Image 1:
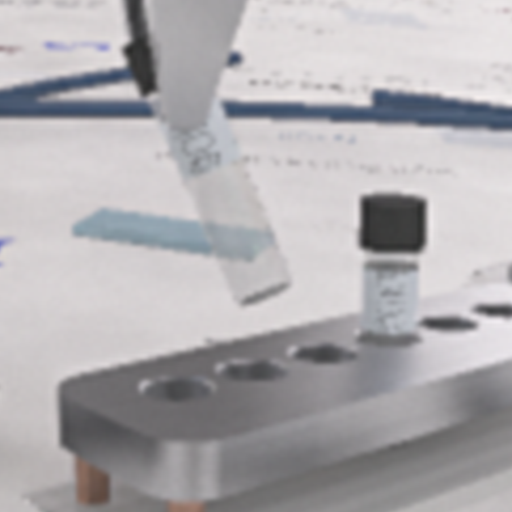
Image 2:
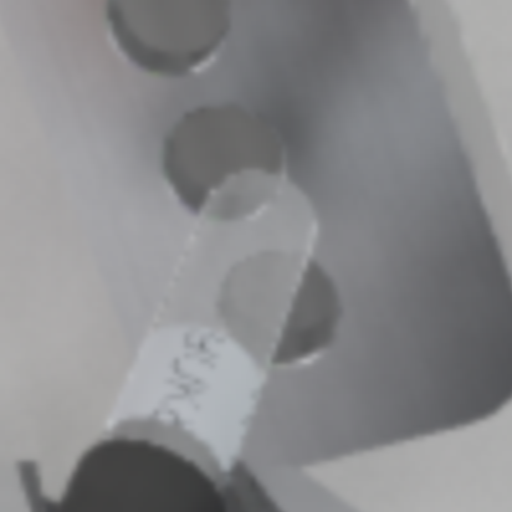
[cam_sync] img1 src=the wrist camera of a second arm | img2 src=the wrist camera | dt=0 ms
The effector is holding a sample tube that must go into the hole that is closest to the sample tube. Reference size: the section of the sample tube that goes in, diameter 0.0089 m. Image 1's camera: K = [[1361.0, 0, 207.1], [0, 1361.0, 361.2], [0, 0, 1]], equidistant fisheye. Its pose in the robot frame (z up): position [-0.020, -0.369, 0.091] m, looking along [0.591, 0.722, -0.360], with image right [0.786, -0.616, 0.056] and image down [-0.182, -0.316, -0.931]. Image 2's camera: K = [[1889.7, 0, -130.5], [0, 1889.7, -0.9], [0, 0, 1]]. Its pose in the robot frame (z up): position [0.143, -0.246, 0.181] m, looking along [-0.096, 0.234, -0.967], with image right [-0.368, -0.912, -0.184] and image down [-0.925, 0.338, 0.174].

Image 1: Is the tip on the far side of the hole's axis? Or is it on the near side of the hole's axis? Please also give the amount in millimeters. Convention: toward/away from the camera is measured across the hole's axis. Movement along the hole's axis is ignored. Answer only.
Near side, 4.0 mm
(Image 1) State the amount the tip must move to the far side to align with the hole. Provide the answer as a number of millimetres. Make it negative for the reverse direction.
4.0
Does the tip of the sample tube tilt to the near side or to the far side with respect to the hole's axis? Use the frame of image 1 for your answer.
Near side
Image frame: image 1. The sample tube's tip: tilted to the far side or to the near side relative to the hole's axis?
Near side
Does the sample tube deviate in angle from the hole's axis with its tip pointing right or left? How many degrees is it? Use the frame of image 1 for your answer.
Right, 23 degrees
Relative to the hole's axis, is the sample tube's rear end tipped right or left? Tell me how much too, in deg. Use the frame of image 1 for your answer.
Left, 23 degrees
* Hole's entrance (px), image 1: (254, 369)
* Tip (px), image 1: (265, 294)
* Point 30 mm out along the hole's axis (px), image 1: (257, 166)
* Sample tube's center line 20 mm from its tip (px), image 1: (210, 163)
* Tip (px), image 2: (263, 211)
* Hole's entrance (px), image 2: (223, 164)
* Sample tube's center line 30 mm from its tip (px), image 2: (157, 476)
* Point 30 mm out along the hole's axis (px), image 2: (189, 281)
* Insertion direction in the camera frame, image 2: [0.26, -0.20, 0.95]
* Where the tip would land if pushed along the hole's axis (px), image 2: (272, 167)
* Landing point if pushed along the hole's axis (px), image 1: (263, 378)
